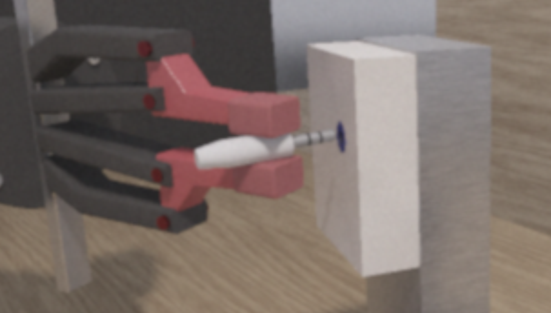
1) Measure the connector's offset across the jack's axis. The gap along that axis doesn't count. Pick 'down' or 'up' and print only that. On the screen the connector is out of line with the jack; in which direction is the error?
up
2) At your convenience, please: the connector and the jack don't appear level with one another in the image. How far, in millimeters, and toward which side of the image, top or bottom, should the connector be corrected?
Toward the bottom, 0.8 mm
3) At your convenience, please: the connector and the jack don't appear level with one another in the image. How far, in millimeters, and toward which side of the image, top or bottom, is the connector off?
Toward the top, 0.8 mm
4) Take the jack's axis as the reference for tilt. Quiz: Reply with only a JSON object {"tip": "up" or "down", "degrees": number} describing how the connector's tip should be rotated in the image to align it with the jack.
{"tip": "down", "degrees": 4}
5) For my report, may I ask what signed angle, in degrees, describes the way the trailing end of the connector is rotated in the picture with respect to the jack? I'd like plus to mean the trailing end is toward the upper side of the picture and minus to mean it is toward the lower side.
-4°
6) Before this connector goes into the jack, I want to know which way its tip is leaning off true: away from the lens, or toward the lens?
Away from the lens
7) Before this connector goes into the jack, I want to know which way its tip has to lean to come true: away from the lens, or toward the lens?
Toward the lens
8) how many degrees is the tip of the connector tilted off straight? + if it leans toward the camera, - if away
-7°
